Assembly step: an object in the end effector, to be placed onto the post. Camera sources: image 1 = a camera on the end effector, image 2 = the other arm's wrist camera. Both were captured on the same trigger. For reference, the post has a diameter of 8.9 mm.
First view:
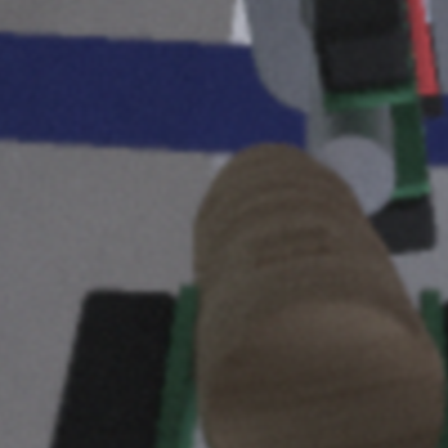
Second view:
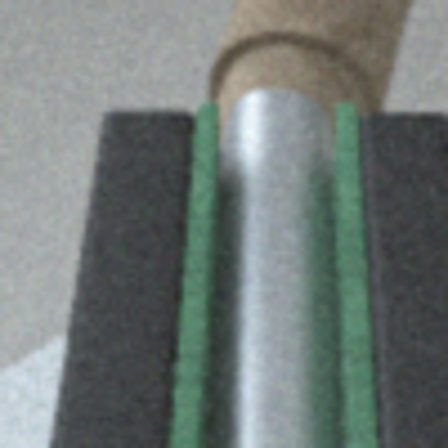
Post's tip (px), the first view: (350, 177)
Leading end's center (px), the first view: (271, 207)
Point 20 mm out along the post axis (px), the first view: (352, 271)
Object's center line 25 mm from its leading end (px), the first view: (288, 272)
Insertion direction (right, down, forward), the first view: [0.03, -0.44, 0.90]
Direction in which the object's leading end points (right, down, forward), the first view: [-0.06, -0.23, 0.97]
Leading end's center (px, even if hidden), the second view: (263, 202)
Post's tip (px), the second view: (277, 134)
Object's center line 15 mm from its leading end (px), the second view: (297, 90)
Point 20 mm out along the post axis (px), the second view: (278, 10)
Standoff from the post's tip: 1.6 mm
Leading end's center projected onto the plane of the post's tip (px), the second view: (262, 213)
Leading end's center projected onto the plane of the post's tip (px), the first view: (272, 200)
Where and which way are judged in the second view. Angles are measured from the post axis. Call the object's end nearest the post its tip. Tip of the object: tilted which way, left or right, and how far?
11.4° to the left
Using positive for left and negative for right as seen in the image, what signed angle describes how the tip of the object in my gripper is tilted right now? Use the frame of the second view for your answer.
11.4°
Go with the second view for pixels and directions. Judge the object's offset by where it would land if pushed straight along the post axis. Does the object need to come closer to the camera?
Yes.
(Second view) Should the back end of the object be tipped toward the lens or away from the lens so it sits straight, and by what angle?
Away from the lens, 7.5°
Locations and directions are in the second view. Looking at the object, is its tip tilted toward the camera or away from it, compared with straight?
away
